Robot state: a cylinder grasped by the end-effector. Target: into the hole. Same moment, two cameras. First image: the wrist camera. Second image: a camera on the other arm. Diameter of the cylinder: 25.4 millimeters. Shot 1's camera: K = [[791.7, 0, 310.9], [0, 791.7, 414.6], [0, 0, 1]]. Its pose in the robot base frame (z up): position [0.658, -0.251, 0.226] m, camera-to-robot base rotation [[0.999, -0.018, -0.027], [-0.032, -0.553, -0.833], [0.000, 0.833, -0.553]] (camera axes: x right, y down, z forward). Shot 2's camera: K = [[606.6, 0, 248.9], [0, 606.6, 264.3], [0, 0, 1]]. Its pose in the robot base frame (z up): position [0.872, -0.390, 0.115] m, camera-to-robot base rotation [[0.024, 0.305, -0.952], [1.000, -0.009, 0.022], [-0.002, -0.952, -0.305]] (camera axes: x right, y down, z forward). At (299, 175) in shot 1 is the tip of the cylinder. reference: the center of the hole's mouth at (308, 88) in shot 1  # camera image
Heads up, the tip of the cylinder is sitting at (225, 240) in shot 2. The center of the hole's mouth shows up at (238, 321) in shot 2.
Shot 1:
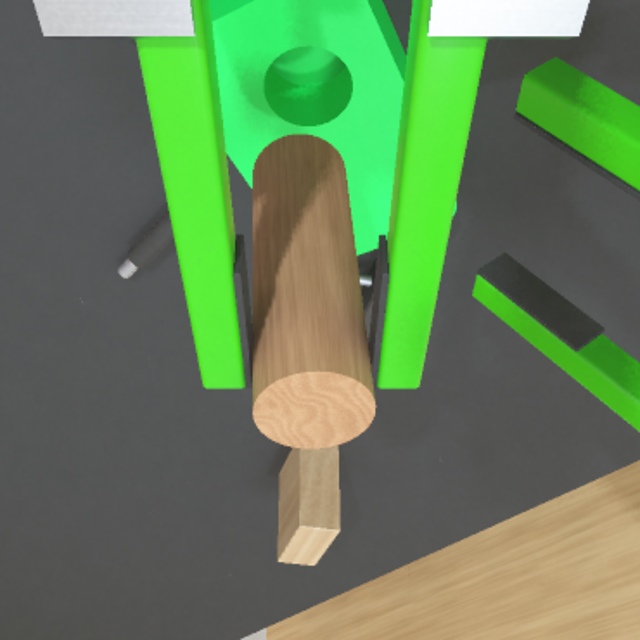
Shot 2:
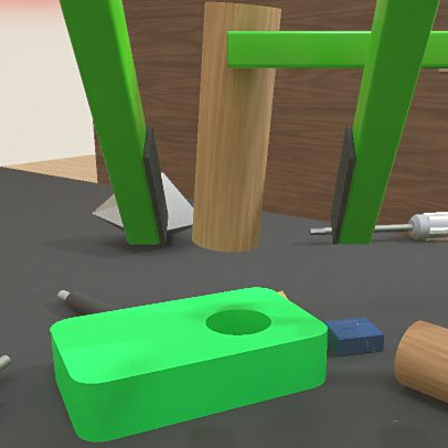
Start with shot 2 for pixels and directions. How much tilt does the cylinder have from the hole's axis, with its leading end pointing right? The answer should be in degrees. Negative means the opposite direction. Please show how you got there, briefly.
Leading end at (225, 240)
50 mm back along its center line: (235, 105)
If it were straight, that would be at (223, 104)
The difference has a component of 12.2 px right
At about 2.84 px/mm, that's 12.2 / 2.84 = 4.3 mm
Its rear end leans asin(4.3 / 50) = 5° that way, so its leading end points left
Answer: -5
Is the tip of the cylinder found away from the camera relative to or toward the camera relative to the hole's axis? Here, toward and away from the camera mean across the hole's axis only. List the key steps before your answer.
Shot 2: leading end at (225, 240), hole at (238, 321)
Shot 1: leading end at (299, 175), hole at (308, 88)
Let g be the gap along the axis, d the offset away from shot 2's camera, and s the offset to the right in shot 2
s ≈ -4.7 mm
In shot 2 it looks 30.6 mm out along the axis: 0.92 g + 0.39 d = 30.6
In shot 1 it looks -2.3 mm across the axis (right is positive): -1.0 d - 0.05 s = -2.3
Solving: g = 32.2 mm, d = 2.5 mm
Answer: away
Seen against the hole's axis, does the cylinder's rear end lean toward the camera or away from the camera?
toward
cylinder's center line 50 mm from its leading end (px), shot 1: (307, 303)
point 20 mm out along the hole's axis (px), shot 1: (308, 132)
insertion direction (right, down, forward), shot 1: [0.00, -0.83, 0.55]
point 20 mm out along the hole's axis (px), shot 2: (238, 273)
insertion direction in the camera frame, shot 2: [0.00, 0.95, 0.30]
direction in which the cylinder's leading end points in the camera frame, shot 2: [-0.09, 0.93, 0.35]
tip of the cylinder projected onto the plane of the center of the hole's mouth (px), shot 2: (226, 319)
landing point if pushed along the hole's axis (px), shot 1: (300, 102)
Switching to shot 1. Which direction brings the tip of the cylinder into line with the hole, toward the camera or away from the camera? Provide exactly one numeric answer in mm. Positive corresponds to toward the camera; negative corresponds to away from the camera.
4.8
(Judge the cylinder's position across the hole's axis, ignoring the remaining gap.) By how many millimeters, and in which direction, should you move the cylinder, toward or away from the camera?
4.8 mm toward the camera
